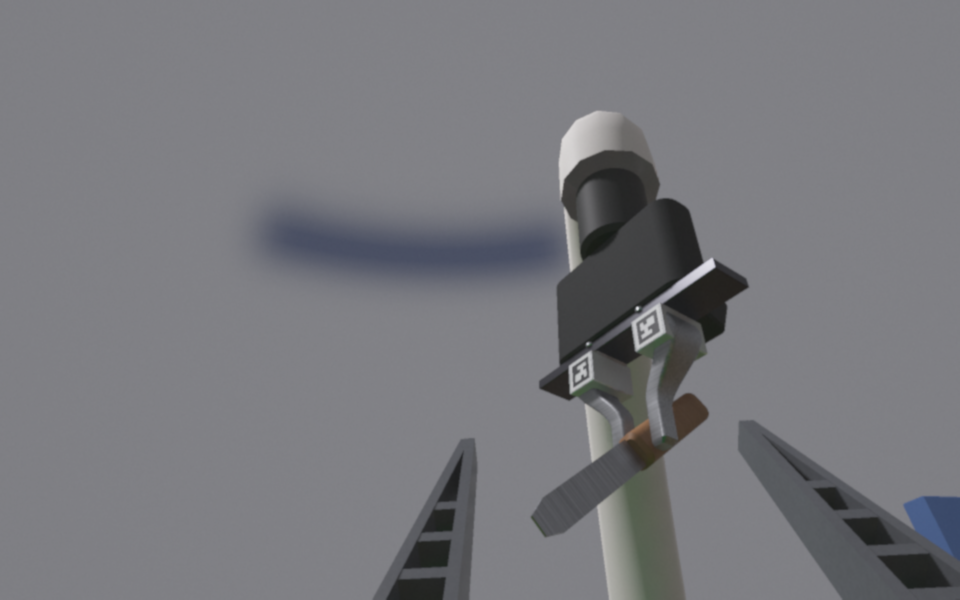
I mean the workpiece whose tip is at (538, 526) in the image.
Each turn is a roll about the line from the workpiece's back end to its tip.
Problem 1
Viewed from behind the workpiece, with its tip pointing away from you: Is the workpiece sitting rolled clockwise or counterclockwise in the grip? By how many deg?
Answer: clockwise, 11 degrees
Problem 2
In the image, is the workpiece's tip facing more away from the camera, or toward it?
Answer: toward
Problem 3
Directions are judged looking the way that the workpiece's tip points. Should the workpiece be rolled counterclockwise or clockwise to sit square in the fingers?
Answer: counterclockwise
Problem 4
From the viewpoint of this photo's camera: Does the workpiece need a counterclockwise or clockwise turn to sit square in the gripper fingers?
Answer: clockwise
